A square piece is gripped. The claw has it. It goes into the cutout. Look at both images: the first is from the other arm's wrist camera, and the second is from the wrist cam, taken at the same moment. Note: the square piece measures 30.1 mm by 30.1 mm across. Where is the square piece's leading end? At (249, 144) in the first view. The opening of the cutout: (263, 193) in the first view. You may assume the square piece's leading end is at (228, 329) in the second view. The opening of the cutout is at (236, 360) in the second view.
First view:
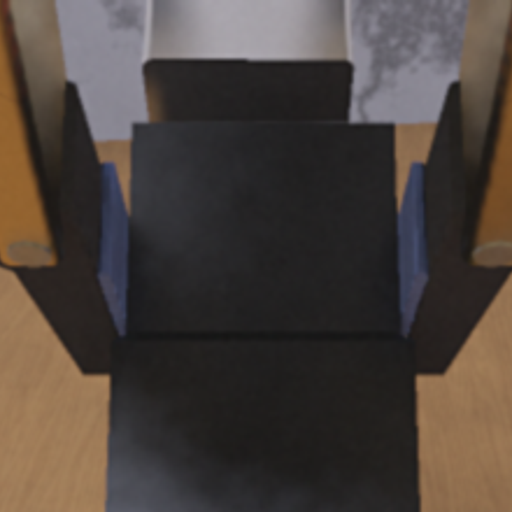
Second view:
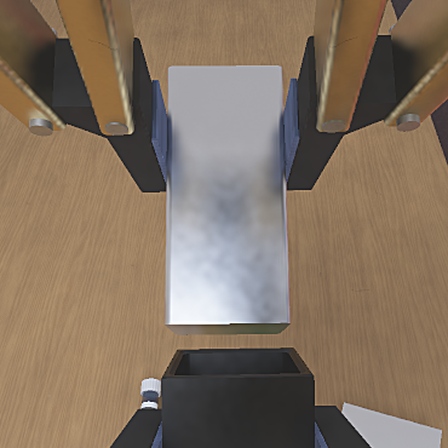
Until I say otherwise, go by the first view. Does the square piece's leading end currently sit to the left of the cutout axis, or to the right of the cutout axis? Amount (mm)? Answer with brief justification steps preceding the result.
Tip at (249, 144), cutout at (263, 193)
Gap along the axis ≈ 8.2 mm
Pushed straight in, it lands at (249, 192)
Its miss has a component of 14.3 px to the left
Scale that way ≈ 6.59 px/mm
Offset = 14.3 / 6.59 = 2.2 mm
So: 2.2 mm left
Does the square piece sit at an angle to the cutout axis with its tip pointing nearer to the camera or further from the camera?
nearer
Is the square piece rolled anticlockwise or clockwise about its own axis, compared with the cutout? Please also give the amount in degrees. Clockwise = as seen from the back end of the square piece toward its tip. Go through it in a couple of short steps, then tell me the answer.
Across its tip, its midline runs from (151, 144) to (347, 144)
Matched to the cutout, that would run from (151, 144) to (347, 144)
So it's rolled about 0°
So: 0 degrees
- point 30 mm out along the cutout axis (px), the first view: (263, 21)
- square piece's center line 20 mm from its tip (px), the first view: (250, 54)
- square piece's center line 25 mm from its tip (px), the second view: (227, 238)
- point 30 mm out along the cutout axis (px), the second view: (235, 246)
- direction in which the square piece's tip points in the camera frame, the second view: [0.01, 0.98, -0.19]
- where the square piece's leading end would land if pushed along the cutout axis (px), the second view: (228, 360)
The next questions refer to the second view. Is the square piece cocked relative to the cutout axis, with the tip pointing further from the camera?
no
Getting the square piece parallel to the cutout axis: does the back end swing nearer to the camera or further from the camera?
nearer
